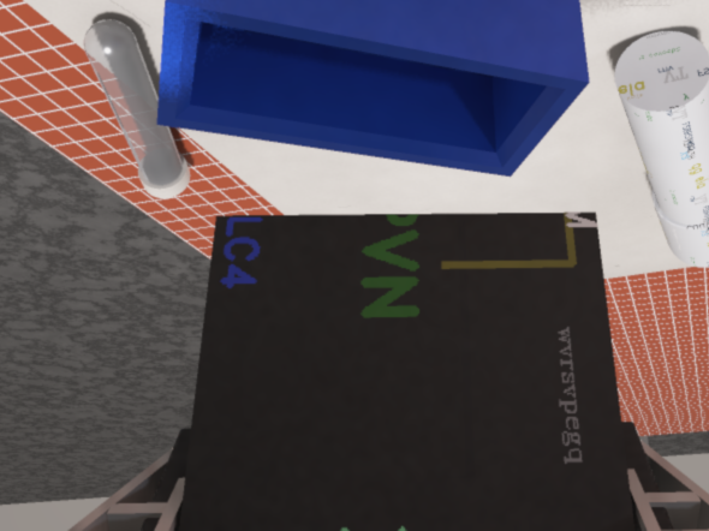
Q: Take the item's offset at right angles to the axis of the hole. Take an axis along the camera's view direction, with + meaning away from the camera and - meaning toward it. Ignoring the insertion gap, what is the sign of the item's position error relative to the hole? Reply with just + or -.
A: +
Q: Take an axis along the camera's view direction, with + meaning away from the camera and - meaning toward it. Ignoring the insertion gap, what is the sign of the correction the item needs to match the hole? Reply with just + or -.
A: -
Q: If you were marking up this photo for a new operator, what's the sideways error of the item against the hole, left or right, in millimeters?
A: Right, 7.3 mm
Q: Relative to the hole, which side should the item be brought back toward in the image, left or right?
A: Left
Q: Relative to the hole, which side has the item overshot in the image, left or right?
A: Right
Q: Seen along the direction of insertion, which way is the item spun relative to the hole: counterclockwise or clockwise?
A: It's spun counterclockwise.
